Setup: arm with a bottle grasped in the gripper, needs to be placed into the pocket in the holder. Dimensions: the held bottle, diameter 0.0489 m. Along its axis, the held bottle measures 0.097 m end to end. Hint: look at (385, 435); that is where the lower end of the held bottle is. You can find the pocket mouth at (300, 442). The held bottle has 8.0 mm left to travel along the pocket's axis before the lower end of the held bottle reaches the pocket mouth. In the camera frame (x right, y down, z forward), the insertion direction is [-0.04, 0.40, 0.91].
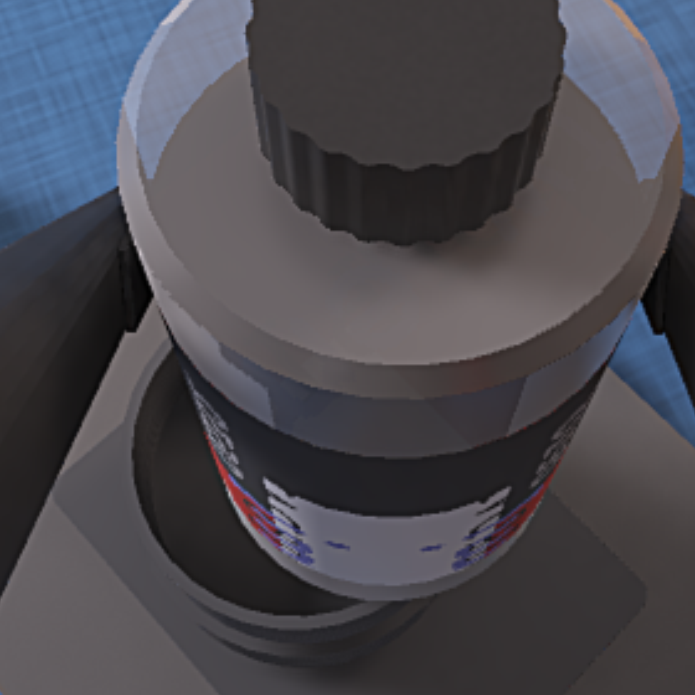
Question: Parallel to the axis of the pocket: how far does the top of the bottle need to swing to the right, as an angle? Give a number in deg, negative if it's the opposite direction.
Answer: 0.9

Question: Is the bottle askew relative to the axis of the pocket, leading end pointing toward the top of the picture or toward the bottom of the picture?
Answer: Down
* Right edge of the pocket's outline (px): (466, 444)
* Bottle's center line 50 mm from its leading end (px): (393, 293)
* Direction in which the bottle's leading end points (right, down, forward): [-0.02, 0.46, 0.89]
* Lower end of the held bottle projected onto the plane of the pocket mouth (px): (384, 448)
